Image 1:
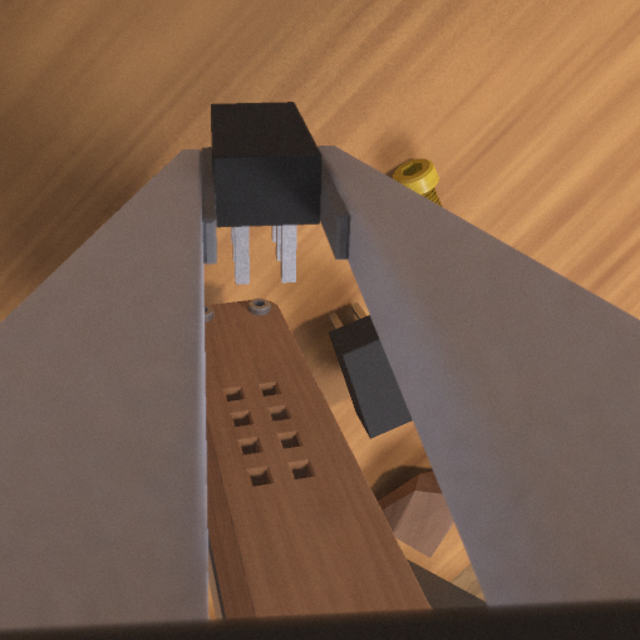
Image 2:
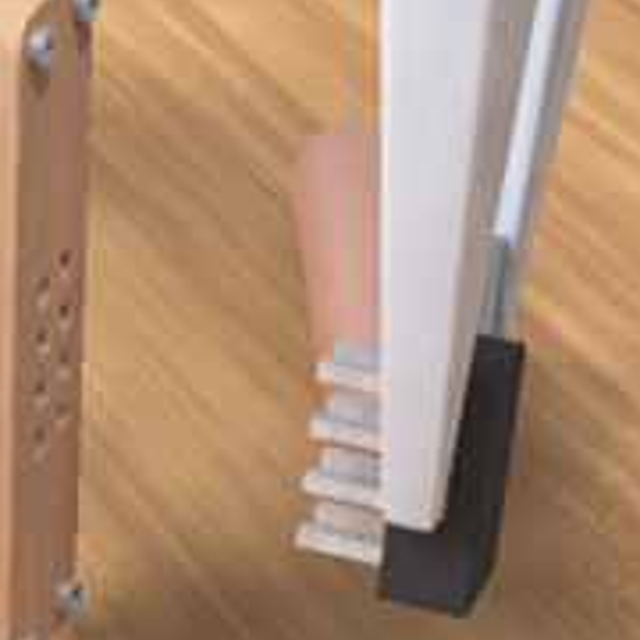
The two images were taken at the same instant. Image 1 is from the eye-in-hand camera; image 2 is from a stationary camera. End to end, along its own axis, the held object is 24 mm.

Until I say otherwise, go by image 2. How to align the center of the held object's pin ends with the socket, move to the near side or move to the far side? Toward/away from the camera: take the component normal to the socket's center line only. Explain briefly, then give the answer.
Image 2: leading end at (318, 440), socket at (55, 352)
Image 1: leading end at (259, 248), socket at (265, 428)
Let g be the gap along the axis, d the offset away from image 2's camera, and s the offset downward in image 2
s ≈ 3.9 mm
In image 2 it looks 36.9 mm out along the axis: 0.95 g + 0.31 d = 36.9
In image 1 it looks -1.2 mm across the axis (right is positive): -0.95 d + 0.32 s = -1.2
Solving: g = 38.0 mm, d = 2.6 mm
=> Near side

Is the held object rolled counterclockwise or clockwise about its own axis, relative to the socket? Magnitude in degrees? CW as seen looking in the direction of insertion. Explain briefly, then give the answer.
Across its leading end, its midline runs from (307, 530) to (329, 349)
Matched to the socket, that would run from (312, 523) to (325, 355)
So it's rolled about 9° clockwise
=> Clockwise, 9°

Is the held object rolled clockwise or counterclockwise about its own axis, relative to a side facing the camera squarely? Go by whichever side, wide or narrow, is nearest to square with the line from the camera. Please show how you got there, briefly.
Across its leading end, its midline runs from (307, 530) to (329, 349)
Square to the camera, that would run from (297, 537) to (339, 344)
So it's rolled about 24° counterclockwise
=> Counterclockwise

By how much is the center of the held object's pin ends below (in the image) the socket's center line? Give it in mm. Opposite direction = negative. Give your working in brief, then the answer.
Leading end at (318, 440), socket at (55, 352)
Gap along the axis ≈ 38.0 mm
Pushed straight in, it lands at (54, 381)
Its miss has a component of 28.4 px toward the bottom of the picture
Scale that way ≈ 7.3 px/mm
Offset = 28.4 / 7.3 = 3.9 mm
=> +3.9
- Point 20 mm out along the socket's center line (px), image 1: (265, 343)
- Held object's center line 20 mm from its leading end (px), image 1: (259, 149)
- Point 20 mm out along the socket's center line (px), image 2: (192, 383)
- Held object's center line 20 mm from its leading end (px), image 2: (464, 473)
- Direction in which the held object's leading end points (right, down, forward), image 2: [-0.93, -0.19, 0.30]
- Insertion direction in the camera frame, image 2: [-0.93, -0.19, 0.30]
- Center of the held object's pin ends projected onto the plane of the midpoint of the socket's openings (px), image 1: (259, 413)
